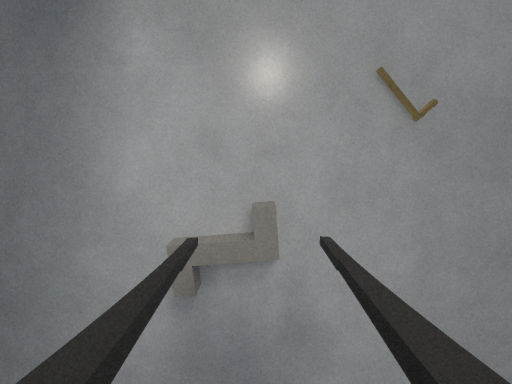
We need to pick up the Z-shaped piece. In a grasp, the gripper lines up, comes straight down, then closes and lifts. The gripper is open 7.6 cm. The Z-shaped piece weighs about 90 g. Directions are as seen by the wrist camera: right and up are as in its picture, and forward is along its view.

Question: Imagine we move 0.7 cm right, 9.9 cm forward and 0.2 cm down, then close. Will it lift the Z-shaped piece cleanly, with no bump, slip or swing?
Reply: Yes.
